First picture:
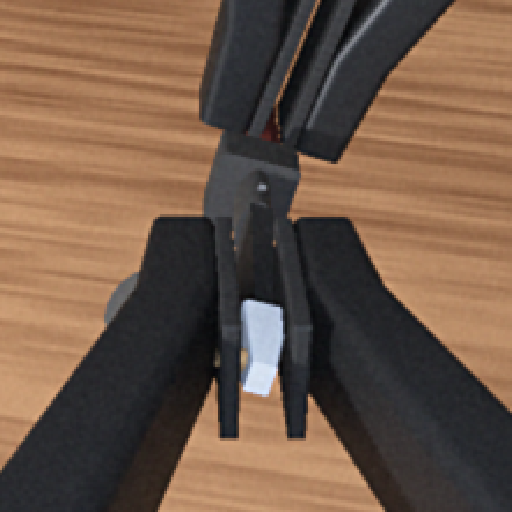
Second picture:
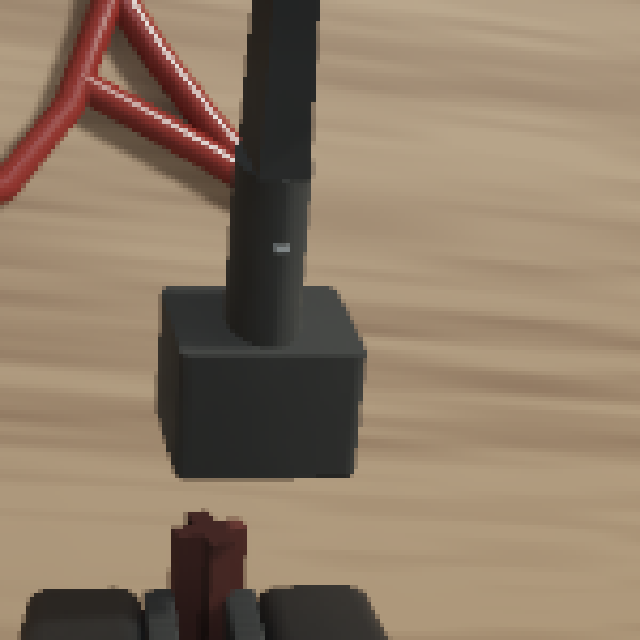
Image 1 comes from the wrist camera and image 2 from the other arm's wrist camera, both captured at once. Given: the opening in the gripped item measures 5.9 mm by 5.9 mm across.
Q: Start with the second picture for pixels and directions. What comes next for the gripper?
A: Turn the gripped item 14° counterclockwise, as seen from its rear end. Move the gripped item 2.8 mm left and 1.0 mm towards the camera. Then push it straight on.
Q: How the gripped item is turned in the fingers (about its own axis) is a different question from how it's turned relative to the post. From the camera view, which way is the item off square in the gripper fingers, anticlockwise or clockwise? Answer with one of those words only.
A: clockwise
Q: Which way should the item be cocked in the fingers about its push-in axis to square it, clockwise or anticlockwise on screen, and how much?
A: anticlockwise, 14°
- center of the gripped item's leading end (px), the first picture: (250, 172)
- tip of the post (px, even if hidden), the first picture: (265, 158)
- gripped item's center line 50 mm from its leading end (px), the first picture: (257, 327)
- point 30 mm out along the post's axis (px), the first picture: (275, 237)
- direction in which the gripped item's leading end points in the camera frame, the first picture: [0.02, -0.45, 0.89]
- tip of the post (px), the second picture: (209, 527)
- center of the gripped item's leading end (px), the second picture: (252, 441)
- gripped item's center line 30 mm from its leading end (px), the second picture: (282, 37)
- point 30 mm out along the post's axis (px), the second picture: (228, 138)
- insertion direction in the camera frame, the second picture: [-0.01, 0.87, 0.50]
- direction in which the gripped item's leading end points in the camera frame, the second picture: [-0.03, 0.87, 0.49]
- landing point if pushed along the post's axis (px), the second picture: (247, 523)
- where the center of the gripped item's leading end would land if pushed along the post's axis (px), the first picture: (248, 156)
